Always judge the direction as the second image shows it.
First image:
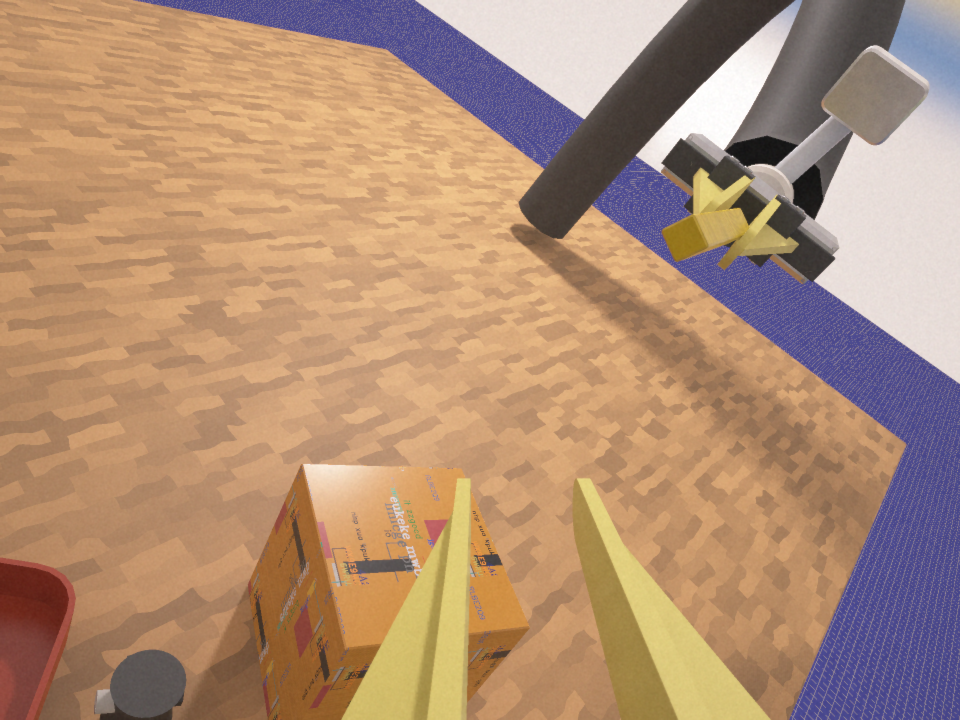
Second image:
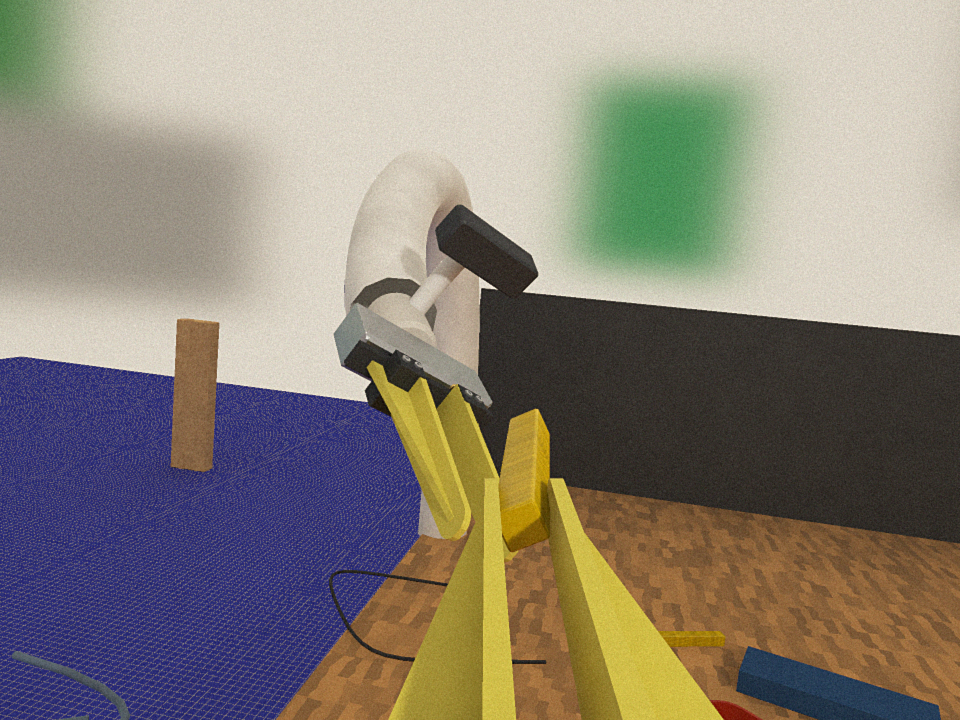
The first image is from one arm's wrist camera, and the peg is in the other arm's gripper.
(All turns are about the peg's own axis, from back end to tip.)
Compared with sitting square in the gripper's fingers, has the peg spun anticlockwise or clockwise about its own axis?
Anticlockwise

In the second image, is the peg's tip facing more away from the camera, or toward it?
Away
